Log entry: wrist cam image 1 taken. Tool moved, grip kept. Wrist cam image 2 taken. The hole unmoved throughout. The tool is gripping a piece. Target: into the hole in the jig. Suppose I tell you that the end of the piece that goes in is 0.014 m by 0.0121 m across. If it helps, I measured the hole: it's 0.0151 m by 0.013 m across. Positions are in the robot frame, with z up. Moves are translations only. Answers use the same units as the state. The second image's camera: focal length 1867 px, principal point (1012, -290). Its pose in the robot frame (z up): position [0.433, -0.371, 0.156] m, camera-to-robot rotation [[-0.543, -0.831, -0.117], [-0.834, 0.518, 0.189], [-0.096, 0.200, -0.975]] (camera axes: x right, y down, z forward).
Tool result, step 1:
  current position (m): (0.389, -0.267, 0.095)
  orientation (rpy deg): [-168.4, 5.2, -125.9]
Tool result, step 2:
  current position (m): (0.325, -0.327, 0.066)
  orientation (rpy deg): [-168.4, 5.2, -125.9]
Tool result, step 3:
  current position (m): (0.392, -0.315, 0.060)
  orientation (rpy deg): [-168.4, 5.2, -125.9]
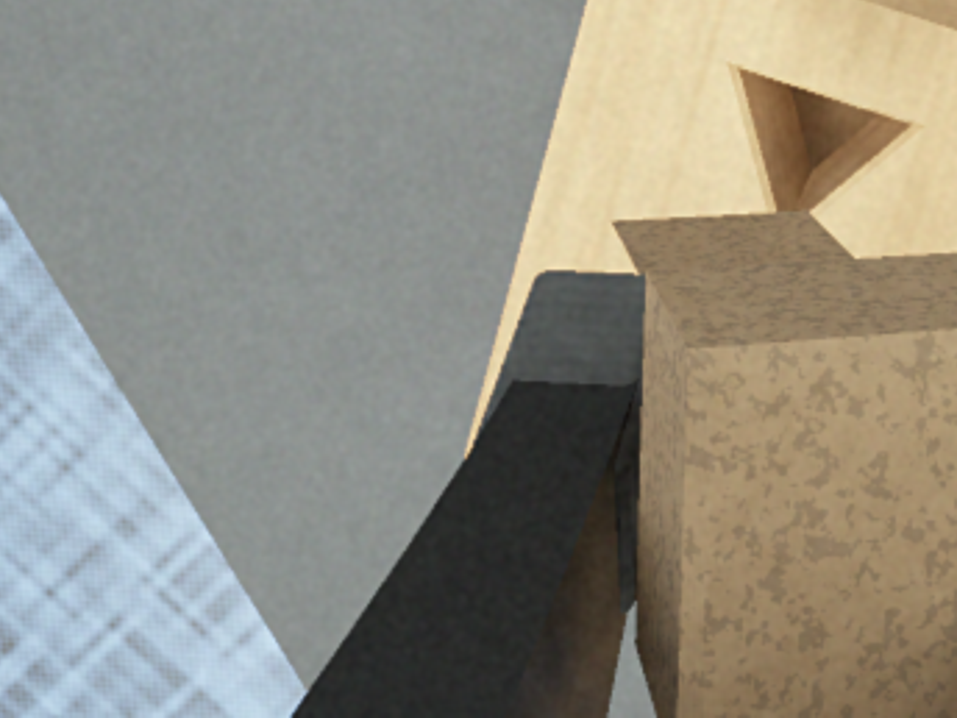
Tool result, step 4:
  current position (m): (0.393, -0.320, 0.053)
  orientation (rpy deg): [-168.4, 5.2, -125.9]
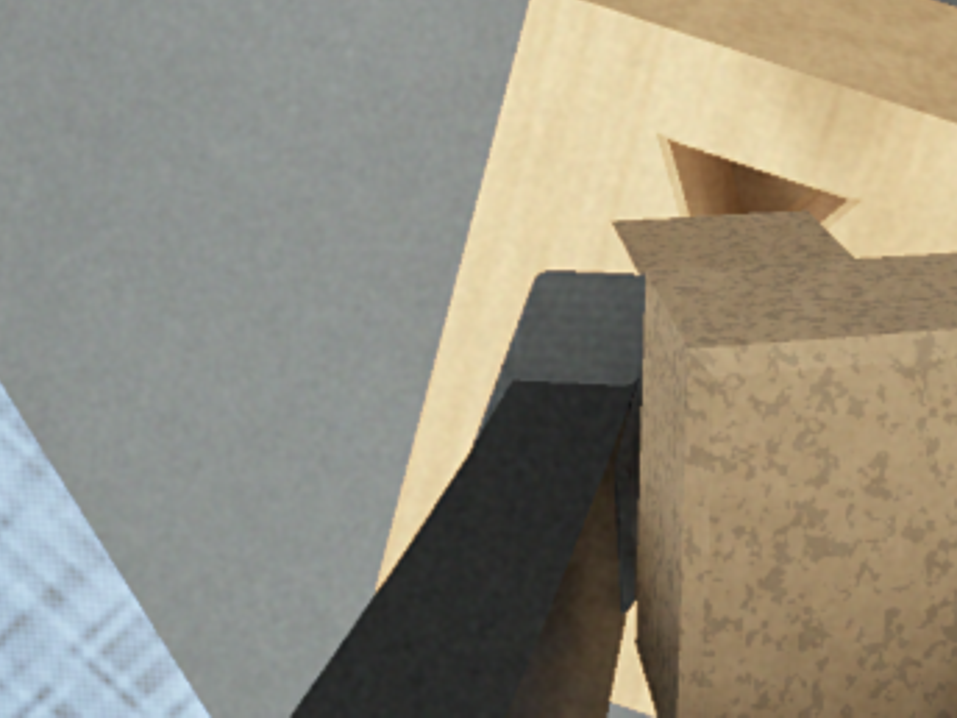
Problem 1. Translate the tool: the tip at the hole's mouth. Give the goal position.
(0.391, -0.317, 0.039)
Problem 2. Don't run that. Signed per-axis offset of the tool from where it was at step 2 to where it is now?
(0.068, 0.007, -0.013)
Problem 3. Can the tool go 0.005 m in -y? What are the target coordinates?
(0.393, -0.325, 0.053)
